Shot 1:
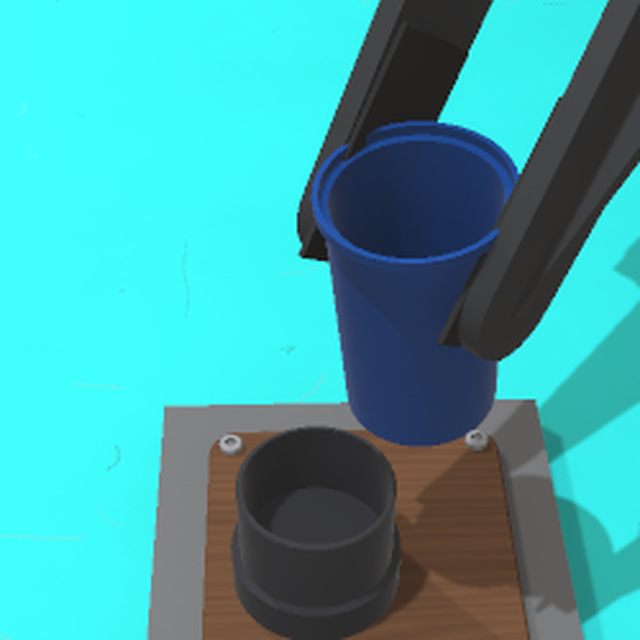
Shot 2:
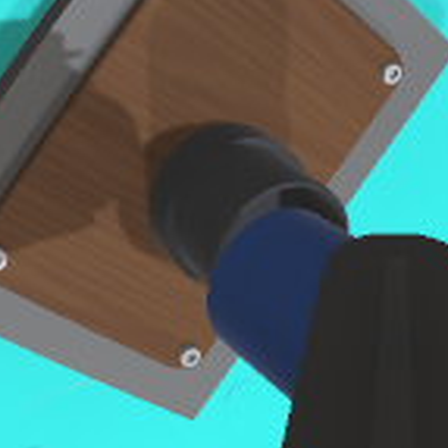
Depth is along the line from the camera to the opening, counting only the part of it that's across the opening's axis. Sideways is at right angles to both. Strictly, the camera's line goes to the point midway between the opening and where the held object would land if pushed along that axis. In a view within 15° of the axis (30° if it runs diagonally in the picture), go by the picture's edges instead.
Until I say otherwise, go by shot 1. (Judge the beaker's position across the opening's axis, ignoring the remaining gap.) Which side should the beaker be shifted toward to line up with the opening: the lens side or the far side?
the lens side

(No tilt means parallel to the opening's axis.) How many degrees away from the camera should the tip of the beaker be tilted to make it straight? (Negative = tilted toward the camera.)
-4.9°

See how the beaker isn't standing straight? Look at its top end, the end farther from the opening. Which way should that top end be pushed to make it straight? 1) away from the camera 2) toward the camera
1

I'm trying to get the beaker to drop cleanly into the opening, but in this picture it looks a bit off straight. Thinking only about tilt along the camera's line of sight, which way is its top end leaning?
Toward the camera

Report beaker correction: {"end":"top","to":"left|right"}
{"end":"top","to":"right"}

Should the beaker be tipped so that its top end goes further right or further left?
right

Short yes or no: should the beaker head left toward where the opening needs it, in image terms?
Yes

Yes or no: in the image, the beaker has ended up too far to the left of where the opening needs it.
No
